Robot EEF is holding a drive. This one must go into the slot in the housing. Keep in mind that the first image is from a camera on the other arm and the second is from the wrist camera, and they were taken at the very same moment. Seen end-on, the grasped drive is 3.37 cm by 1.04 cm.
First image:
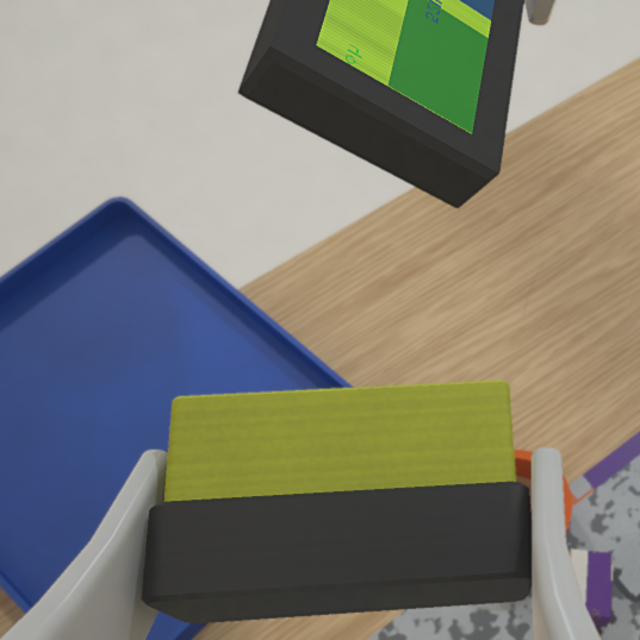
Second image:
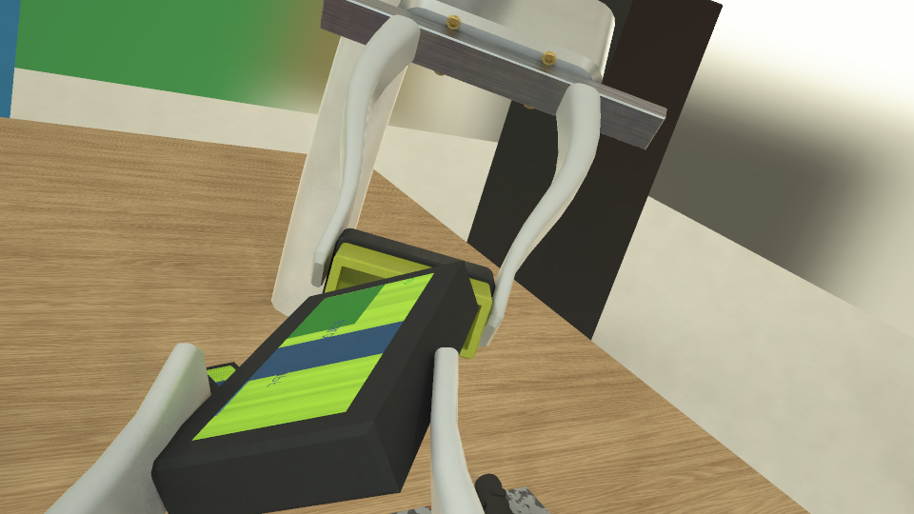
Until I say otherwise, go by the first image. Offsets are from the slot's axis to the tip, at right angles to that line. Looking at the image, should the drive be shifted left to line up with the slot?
Yes

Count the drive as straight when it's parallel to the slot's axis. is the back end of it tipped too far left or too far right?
right

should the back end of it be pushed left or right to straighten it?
left

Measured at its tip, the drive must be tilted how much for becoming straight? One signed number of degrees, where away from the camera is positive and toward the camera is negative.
+7°

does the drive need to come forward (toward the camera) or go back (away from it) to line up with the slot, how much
back, 12.5 mm

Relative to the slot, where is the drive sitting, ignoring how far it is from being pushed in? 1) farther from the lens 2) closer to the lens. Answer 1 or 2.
2

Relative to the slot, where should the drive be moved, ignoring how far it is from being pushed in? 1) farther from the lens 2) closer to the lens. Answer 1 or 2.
1
